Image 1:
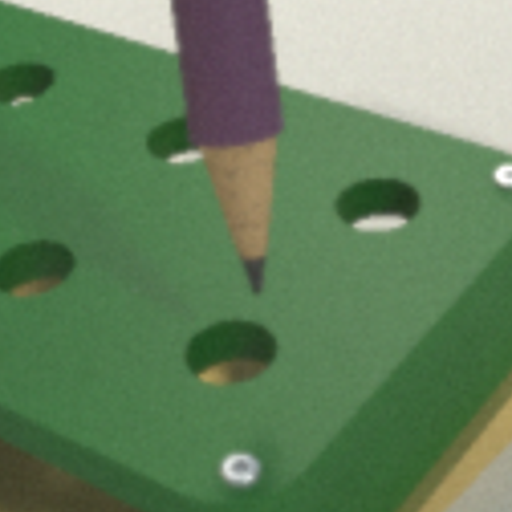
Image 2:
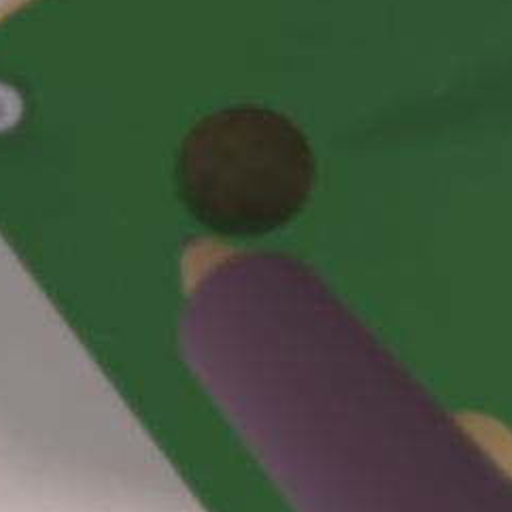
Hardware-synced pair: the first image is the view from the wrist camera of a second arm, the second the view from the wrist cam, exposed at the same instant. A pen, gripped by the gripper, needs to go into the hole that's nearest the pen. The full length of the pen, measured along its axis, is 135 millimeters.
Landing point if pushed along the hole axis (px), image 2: (198, 212)
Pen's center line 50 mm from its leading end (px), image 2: (399, 492)
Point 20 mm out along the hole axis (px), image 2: (227, 224)
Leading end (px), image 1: (257, 292)
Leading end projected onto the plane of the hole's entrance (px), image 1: (268, 360)
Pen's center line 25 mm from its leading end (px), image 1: (229, 76)
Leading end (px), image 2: (187, 241)
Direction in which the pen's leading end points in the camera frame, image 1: [0.14, 0.96, 0.26]
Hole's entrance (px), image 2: (244, 171)
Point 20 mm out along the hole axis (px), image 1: (208, 216)
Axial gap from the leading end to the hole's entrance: 1.04 cm
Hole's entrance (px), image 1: (230, 351)
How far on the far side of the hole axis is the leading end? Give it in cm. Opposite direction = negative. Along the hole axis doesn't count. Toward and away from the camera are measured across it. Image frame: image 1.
-0.26
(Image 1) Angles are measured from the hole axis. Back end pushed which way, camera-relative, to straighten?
Toward the camera.
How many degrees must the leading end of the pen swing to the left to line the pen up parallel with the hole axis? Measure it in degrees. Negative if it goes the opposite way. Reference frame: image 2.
-18.2
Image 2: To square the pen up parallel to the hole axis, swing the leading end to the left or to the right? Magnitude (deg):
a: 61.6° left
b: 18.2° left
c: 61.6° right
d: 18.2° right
d
